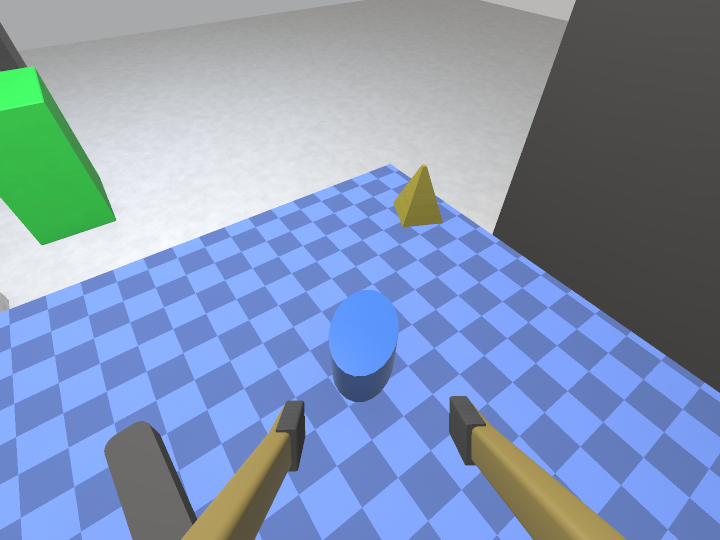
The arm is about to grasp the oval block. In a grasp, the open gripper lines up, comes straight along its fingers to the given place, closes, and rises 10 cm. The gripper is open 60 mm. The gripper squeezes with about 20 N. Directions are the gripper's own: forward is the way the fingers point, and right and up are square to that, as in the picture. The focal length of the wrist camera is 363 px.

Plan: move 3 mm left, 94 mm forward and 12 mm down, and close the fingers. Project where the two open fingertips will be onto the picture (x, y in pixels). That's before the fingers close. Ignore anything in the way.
[317, 362] and [406, 360]

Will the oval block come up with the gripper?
Yes.
